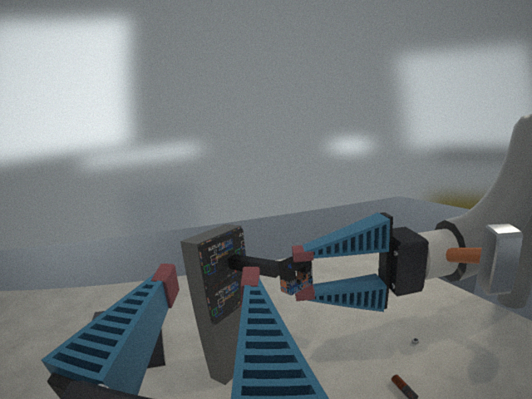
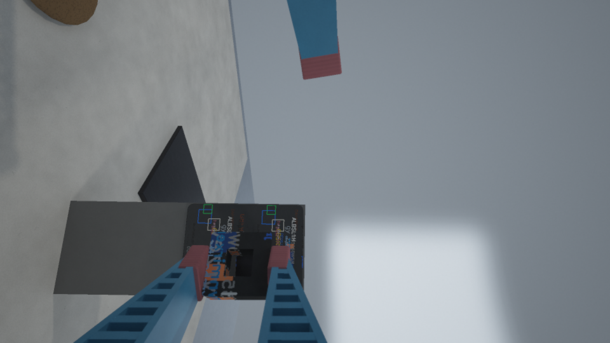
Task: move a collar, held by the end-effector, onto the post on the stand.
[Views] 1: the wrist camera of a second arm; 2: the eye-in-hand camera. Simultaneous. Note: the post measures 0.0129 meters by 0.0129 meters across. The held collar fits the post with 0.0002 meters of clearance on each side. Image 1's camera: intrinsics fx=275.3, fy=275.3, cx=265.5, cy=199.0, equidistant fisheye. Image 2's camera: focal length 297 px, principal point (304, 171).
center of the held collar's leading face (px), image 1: (291, 271)
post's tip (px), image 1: (278, 269)
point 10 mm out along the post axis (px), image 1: (287, 271)
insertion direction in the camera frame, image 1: [-0.84, -0.02, 0.54]
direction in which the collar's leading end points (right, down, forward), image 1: [-0.64, -0.05, 0.77]
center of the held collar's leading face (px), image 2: (242, 268)
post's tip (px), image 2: (246, 267)
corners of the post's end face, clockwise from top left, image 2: (236, 256), (258, 256), (257, 279), (235, 279)
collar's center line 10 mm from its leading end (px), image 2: (239, 263)
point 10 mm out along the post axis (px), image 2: (243, 269)
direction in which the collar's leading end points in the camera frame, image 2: [-0.03, 0.51, 0.86]
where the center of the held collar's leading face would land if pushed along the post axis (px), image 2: (247, 265)
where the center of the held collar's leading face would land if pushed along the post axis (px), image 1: (278, 269)

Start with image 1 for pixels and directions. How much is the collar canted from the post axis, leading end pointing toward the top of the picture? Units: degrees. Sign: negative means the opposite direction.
+7.4

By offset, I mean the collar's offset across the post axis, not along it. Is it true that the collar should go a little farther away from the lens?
Yes

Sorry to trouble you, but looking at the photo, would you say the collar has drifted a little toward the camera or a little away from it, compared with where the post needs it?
toward

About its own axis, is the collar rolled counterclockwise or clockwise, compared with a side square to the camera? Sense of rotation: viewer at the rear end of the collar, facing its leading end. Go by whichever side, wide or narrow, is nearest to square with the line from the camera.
counterclockwise

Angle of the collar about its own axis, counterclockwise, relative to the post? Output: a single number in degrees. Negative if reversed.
+0.6

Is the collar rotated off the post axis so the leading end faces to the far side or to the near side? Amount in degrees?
16.7 deg to the far side

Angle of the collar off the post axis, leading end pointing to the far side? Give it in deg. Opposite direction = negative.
+16.7

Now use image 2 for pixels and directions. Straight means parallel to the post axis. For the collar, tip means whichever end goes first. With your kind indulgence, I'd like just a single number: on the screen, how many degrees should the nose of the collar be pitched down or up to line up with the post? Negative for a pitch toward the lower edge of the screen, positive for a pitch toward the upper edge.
+18.2°

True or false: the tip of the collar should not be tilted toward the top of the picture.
False
